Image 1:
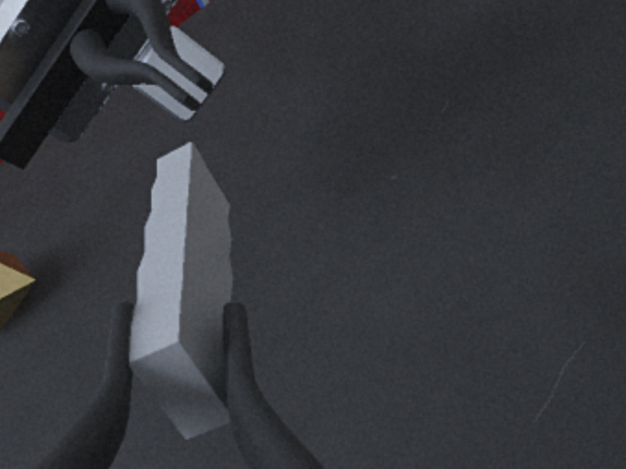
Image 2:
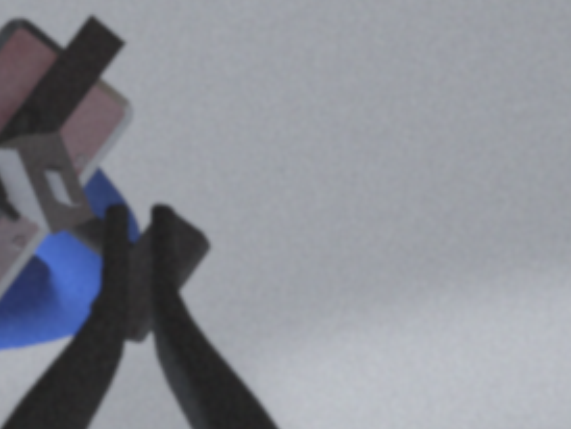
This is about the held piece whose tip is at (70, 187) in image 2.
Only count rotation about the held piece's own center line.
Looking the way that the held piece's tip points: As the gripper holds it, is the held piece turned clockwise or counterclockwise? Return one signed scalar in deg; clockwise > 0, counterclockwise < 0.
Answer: -30
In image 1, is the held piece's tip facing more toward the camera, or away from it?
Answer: away
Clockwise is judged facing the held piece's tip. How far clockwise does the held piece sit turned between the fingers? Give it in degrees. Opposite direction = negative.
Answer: 30
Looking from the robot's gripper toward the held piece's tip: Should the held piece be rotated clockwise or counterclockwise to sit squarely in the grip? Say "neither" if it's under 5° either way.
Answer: clockwise
